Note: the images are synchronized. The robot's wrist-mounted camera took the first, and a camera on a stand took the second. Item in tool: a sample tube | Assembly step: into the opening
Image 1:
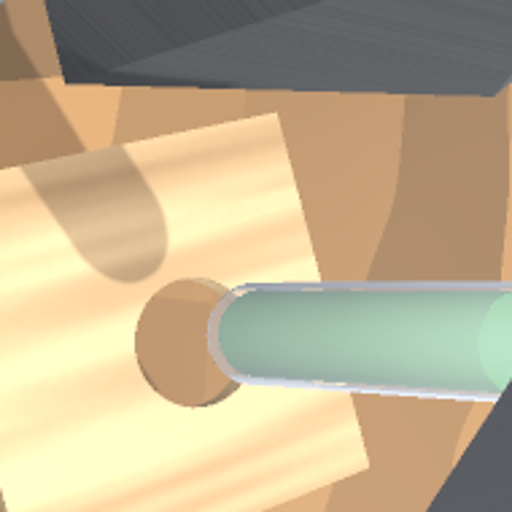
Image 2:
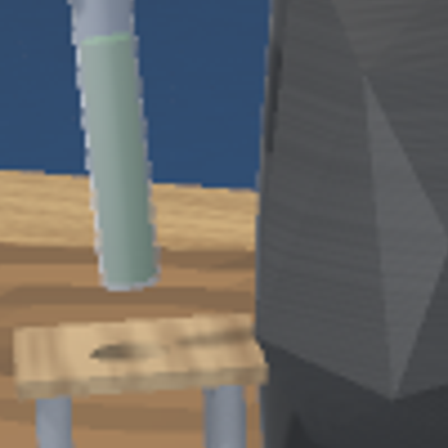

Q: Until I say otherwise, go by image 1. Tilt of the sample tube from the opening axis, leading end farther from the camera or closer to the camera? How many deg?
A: closer, 1 deg
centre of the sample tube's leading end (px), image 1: (248, 333)
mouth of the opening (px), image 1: (196, 342)
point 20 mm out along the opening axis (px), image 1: (314, 332)
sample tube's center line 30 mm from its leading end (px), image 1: (457, 340)
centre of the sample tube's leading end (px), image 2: (131, 283)
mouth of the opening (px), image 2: (130, 351)
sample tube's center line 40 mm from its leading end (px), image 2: (103, 22)
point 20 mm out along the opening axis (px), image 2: (125, 220)
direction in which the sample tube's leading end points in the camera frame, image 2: [0.10, 0.99, 0.05]
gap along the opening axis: 10 mm
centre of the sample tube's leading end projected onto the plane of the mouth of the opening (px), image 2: (134, 350)
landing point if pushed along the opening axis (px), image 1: (191, 338)
